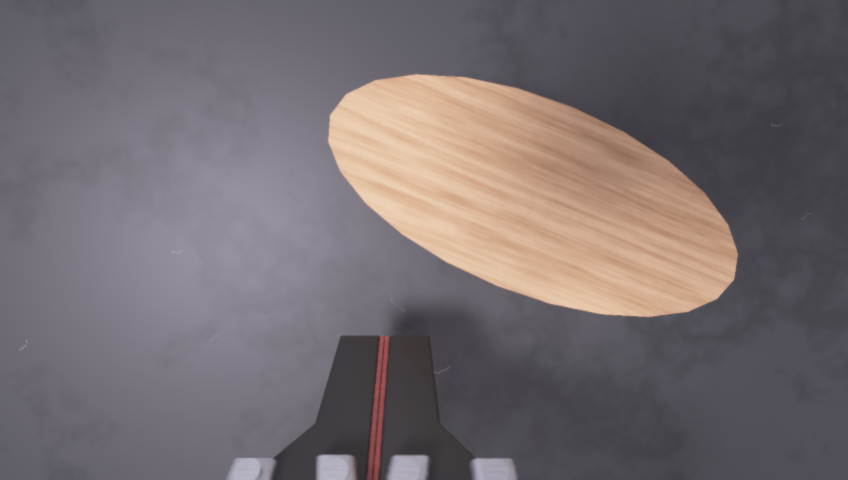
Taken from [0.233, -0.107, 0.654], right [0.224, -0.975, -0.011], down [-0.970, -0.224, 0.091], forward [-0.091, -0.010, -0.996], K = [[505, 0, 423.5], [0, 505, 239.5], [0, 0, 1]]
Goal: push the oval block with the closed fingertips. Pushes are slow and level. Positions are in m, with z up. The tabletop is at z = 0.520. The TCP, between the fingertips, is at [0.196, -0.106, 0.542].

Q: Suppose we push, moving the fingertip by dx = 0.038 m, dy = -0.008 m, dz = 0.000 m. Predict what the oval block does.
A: It slides, and turns clockwise by about 20° (seen from above).
